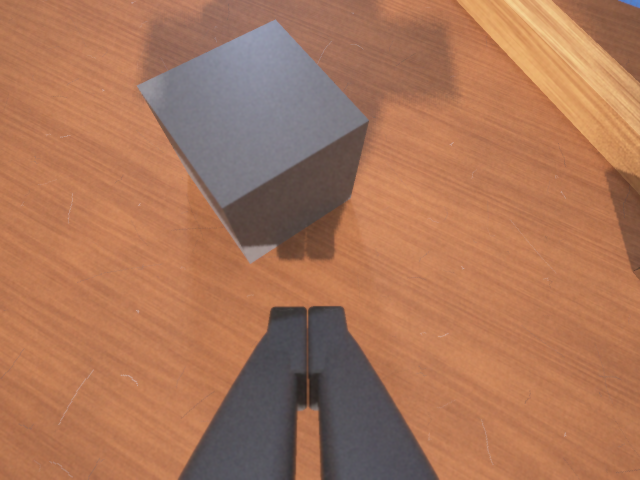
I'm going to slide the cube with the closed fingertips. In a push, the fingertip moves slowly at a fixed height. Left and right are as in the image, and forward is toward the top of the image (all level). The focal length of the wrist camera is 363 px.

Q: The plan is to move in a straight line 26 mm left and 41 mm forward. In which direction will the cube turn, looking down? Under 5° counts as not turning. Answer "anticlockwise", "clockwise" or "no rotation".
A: clockwise

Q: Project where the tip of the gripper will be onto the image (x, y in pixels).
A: (225, 188)

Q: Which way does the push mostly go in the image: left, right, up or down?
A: up

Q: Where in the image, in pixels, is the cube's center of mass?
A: (261, 151)

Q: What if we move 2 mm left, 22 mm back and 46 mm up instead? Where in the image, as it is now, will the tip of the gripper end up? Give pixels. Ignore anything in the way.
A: (290, 444)

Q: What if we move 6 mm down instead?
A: (307, 326)

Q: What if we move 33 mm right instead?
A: (428, 323)

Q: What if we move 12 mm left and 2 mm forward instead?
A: (263, 314)

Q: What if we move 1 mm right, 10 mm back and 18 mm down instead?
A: (311, 365)
